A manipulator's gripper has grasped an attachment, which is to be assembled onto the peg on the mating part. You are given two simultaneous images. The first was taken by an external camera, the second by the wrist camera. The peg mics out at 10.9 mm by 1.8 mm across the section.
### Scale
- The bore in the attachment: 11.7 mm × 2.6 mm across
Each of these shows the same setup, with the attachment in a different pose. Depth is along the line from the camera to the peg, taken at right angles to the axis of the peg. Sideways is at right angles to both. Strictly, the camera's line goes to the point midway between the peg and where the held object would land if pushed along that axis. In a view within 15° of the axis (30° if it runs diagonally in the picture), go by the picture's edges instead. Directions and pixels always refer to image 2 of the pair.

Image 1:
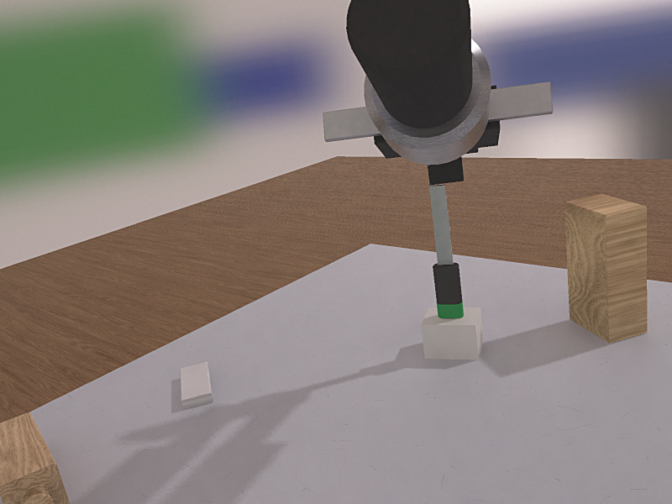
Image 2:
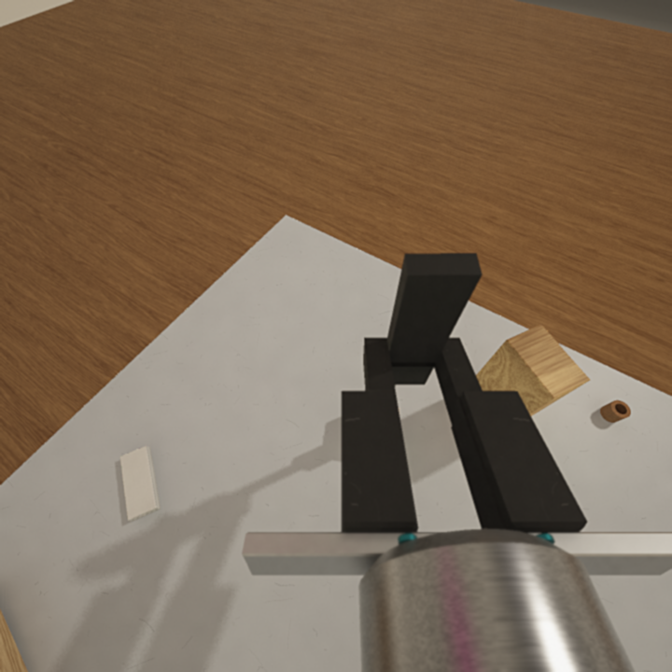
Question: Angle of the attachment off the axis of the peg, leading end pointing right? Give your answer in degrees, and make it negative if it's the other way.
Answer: 1
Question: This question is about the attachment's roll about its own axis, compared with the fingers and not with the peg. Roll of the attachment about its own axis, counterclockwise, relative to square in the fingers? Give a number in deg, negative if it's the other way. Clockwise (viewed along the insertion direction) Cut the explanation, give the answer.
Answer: 0
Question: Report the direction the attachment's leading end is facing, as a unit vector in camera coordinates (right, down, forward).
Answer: [0.01, 0.50, 0.86]

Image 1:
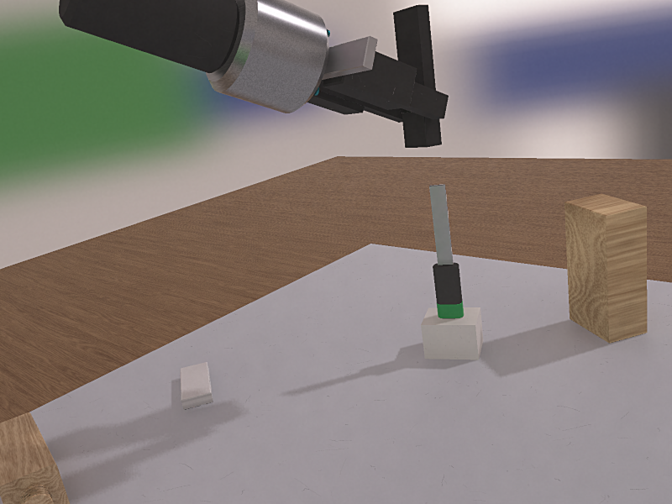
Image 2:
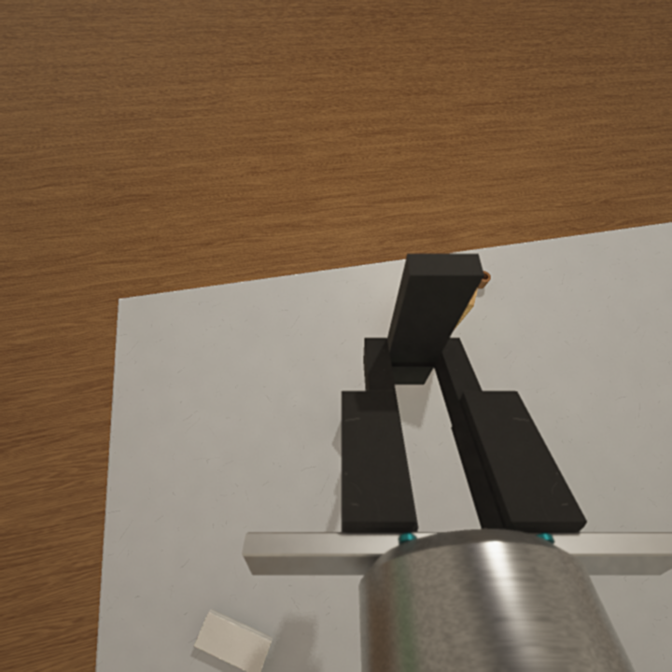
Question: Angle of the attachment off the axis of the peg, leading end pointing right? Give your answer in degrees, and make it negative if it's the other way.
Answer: 4
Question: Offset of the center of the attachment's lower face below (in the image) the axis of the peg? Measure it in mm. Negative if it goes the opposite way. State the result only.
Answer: 7.4
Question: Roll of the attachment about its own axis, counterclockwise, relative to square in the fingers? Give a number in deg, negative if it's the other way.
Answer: 0
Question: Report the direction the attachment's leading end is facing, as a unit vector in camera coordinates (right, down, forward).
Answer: [0.00, 0.50, 0.87]

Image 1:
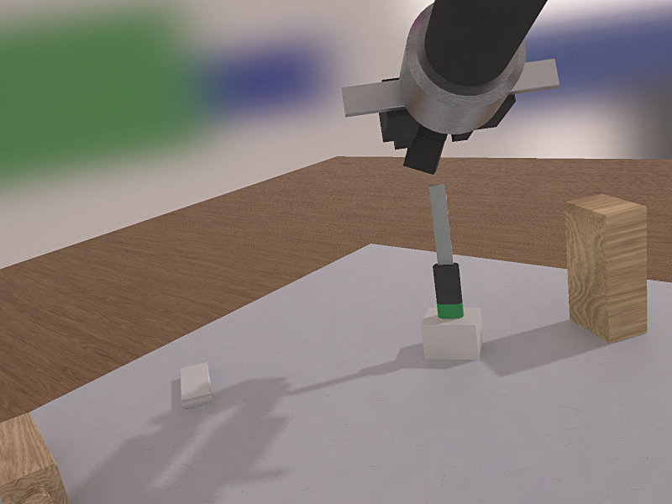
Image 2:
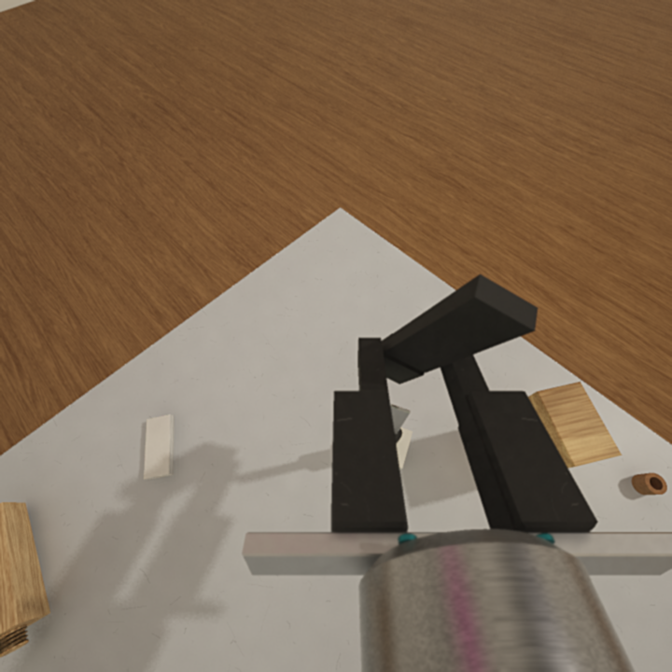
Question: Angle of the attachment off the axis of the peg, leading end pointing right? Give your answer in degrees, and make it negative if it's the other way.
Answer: -22
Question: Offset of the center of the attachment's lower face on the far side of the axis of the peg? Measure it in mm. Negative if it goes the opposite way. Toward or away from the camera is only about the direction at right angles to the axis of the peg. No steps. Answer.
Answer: 17.2
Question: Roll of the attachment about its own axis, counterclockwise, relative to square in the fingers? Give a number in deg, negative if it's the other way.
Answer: -21
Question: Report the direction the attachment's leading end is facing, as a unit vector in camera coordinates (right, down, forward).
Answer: [-0.33, 0.31, 0.89]

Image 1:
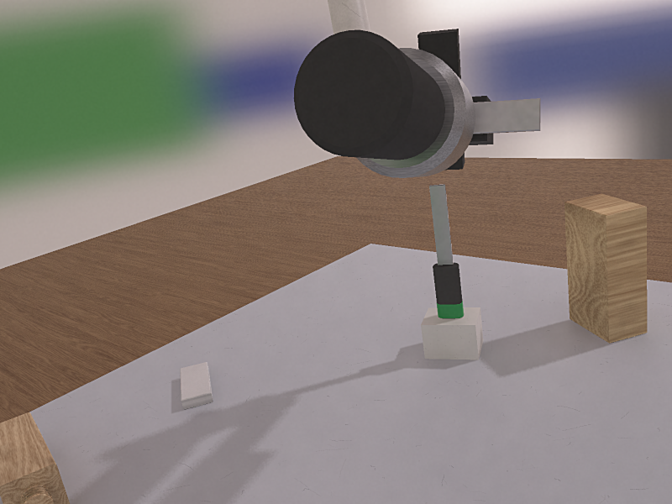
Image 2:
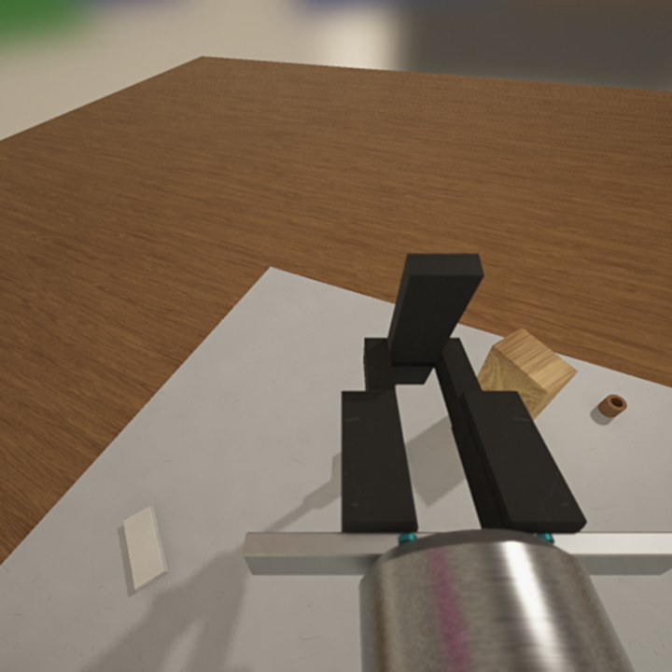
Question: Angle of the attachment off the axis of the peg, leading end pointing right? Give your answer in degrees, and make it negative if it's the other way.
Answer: -5
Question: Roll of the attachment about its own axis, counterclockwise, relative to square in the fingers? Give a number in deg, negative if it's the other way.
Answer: 0
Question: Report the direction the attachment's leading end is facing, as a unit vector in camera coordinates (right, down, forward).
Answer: [0.00, 0.50, 0.87]

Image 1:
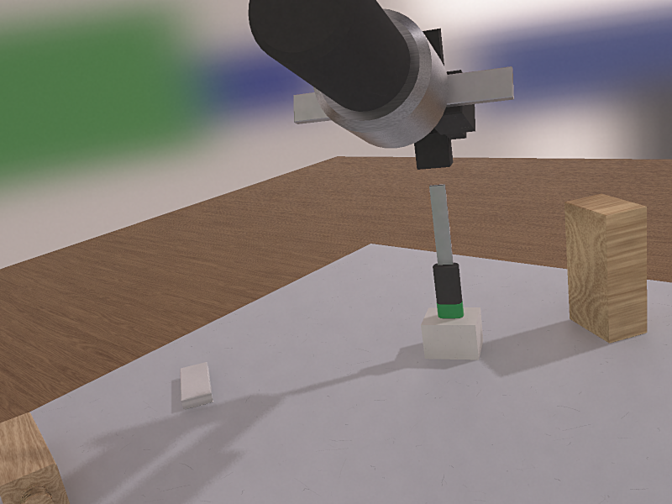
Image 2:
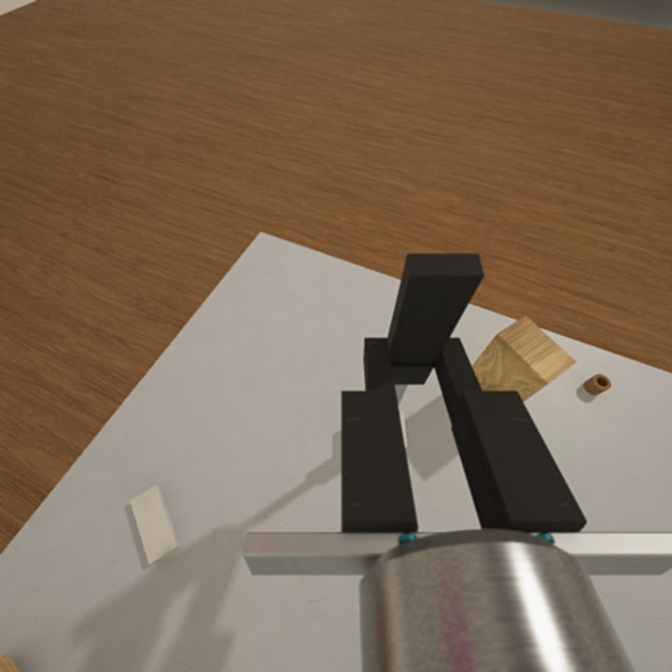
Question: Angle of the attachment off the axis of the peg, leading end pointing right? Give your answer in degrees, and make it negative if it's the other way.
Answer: 0
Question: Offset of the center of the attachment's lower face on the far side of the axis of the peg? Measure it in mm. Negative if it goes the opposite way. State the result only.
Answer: 0.0
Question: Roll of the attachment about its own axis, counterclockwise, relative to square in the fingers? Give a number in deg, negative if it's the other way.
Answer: 0
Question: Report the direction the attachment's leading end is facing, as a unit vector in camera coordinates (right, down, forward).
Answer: [0.00, 0.50, 0.87]

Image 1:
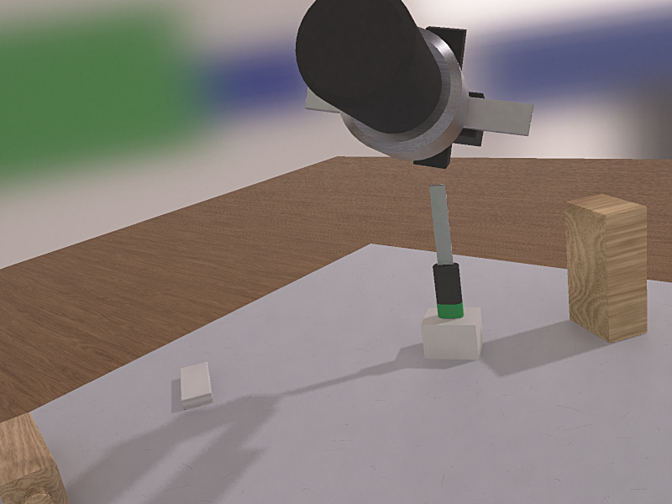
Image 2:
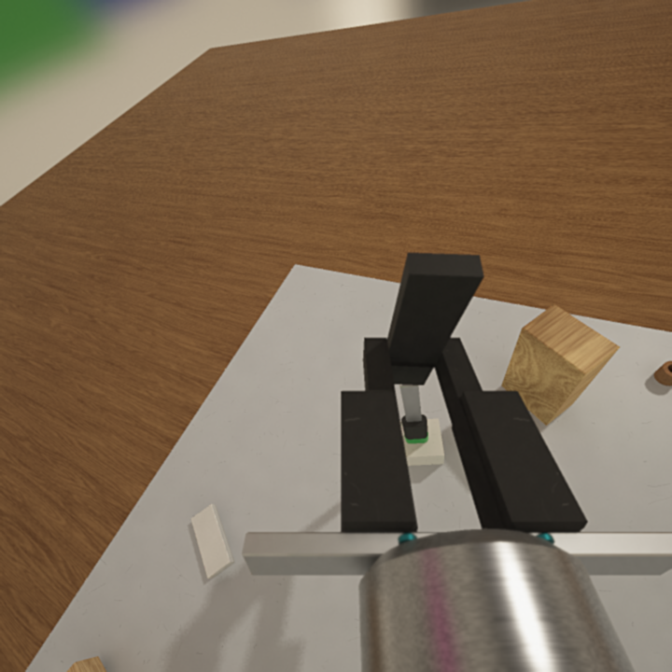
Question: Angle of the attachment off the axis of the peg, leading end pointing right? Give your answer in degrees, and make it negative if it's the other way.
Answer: -13
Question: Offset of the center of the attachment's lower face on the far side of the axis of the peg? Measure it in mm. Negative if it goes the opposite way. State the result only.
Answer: 0.4
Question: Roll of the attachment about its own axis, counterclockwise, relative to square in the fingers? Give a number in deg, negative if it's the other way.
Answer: -3
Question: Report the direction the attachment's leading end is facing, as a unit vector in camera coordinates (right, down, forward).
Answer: [0.00, 0.50, 0.87]
